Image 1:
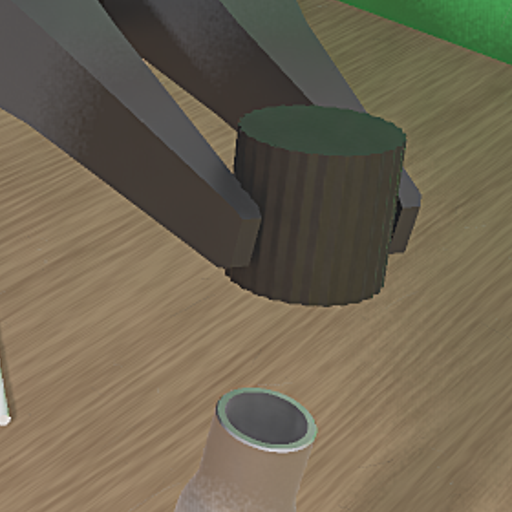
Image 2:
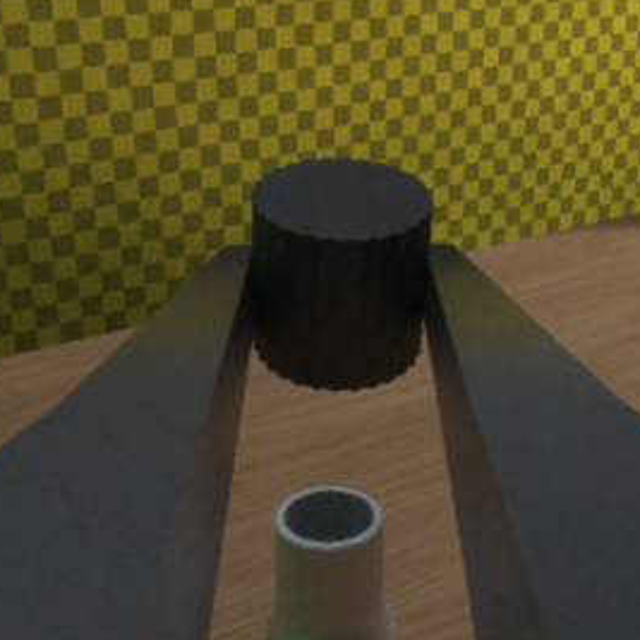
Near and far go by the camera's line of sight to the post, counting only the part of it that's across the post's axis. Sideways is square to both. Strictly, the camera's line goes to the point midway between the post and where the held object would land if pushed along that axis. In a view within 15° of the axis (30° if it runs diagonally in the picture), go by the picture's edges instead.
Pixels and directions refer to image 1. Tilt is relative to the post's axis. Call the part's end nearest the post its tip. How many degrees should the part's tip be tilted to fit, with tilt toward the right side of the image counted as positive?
-8°
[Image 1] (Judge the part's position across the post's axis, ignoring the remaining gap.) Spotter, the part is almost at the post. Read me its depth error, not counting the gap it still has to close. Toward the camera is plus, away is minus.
+1 mm
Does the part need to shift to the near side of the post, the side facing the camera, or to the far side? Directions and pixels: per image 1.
far
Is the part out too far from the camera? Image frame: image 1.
No
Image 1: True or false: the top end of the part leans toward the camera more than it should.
False
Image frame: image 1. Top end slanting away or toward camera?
away
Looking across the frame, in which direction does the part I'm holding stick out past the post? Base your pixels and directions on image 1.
To the left.
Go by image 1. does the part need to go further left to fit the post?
no
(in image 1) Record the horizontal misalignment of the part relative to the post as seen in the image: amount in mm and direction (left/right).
1 mm left
